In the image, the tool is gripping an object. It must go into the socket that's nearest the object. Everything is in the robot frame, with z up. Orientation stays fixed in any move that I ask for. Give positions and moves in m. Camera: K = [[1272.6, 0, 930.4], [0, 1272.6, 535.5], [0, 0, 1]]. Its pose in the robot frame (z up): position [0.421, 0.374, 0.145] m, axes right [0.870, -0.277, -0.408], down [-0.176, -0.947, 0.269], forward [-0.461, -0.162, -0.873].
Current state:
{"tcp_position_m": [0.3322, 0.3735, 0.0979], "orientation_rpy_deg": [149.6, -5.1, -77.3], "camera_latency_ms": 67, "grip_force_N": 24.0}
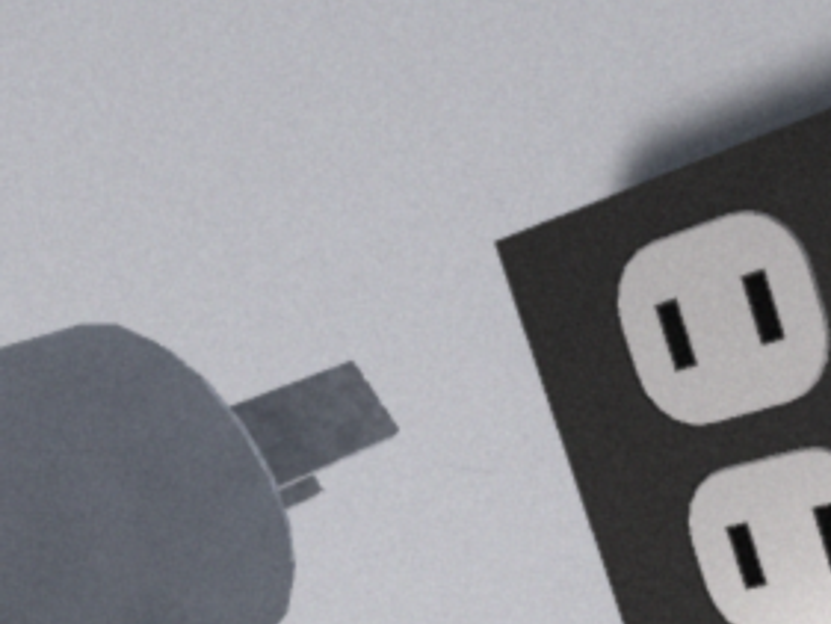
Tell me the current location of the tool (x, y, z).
[0.3322, 0.3735, 0.0979]
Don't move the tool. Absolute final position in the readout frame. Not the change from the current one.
[0.3322, 0.3735, 0.0979]
